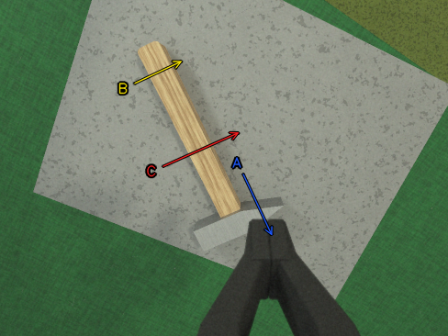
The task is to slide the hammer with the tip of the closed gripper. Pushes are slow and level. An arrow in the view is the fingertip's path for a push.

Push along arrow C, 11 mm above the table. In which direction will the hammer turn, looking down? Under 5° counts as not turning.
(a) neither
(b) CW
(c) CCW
b
